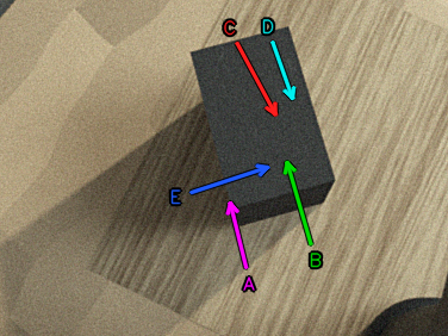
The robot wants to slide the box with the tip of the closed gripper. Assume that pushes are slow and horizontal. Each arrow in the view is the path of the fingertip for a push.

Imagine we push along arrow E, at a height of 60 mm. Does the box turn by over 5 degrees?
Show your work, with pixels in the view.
The push goes from [191, 192] to [267, 167].
In the view, it goes mostly right.
The center of mass is at [262, 134]. Projected to the push's height, it's at [262, 126].
The push's line passes below the center of mass.
Pushing right, below the center of mass, turns it counterclockwise.
Answer: Yes
